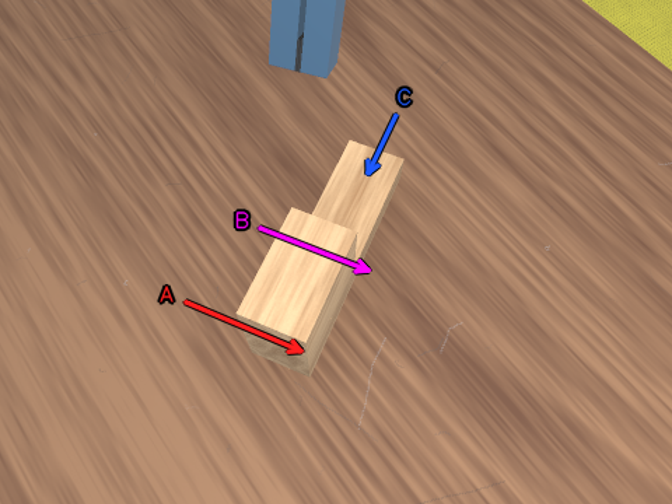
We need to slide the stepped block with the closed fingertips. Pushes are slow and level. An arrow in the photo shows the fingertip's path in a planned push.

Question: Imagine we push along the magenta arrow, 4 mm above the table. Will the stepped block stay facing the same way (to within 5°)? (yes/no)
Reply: no

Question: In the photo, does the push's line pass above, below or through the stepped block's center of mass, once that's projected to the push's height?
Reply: Above it

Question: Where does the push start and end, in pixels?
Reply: From (260, 228) to (368, 270)
